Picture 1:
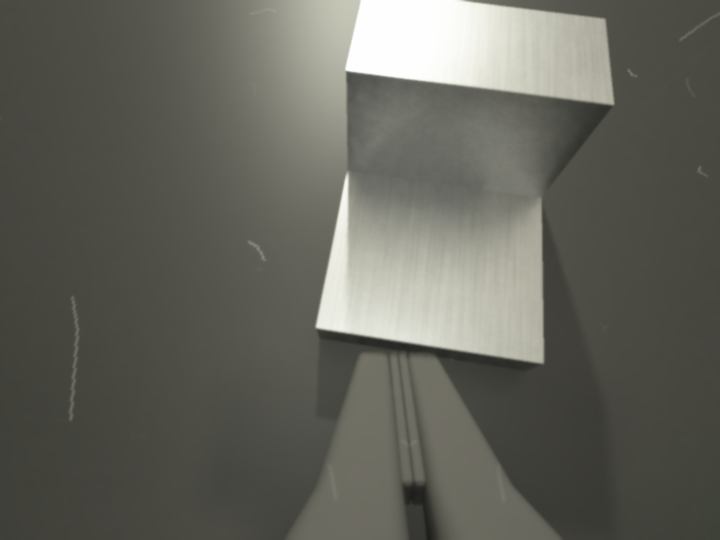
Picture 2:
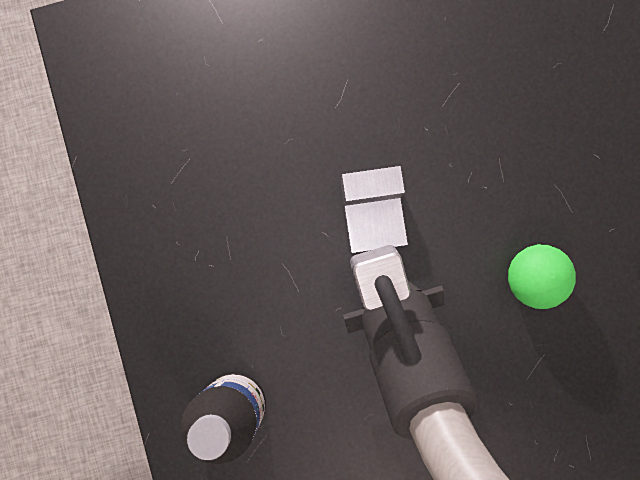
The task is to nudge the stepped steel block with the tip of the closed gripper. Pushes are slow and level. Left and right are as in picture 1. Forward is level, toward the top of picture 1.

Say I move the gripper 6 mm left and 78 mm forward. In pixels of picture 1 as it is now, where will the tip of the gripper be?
(368, 96)

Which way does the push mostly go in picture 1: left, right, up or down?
up

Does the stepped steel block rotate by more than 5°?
Yes
